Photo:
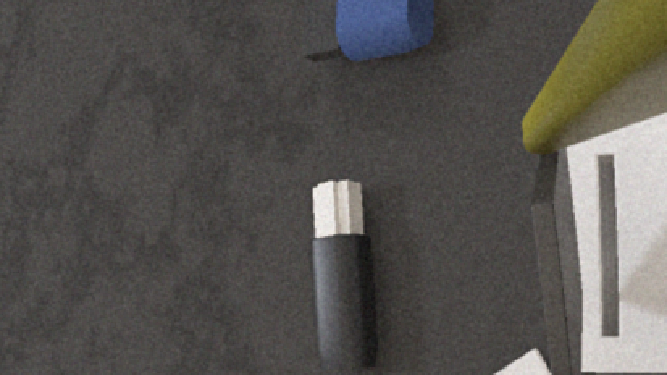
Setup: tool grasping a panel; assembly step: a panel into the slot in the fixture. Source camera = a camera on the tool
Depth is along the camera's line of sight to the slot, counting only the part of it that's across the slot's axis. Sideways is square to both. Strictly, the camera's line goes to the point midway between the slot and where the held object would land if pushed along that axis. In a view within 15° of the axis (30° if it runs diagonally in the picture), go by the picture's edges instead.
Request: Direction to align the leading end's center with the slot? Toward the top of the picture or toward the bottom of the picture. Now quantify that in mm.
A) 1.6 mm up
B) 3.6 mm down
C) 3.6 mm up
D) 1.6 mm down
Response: B
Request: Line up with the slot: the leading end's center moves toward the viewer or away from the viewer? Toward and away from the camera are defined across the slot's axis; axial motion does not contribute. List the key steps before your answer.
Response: Leading end at [566, 208], slot at [608, 244]
Gap along the axis ≈ 13.9 mm
Pushed straight in, it lands at [589, 217]
Its miss has a component of 27.5 px away from the viewer
Scale that way ≈ 4.61 px/mm
Offset = 27.5 / 4.61 = 6.0 mm
Answer: Toward
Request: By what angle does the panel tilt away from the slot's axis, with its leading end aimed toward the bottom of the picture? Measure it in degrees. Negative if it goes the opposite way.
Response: -18
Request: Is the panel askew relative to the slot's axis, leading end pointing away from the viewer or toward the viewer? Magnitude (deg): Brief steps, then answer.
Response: Leading end at [566, 208]
50 mm back along its center line: [558, 325]
If it were straight, that would be at [441, 156]
The difference has a component of 146.9 px toward the viewer
At about 6.78 px/mm, that's 146.9 / 6.78 = 21.7 mm
Its back end leans asin(21.7 / 50) = 26° that way, so its leading end points away from the viewer
Answer: Away, 26°
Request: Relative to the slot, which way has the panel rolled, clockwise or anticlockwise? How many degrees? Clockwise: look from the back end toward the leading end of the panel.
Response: 0°
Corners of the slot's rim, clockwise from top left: [596, 155], [613, 153], [619, 336], [601, 337]
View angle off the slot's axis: 18°
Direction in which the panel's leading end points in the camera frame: [0.21, -0.45, 0.87]
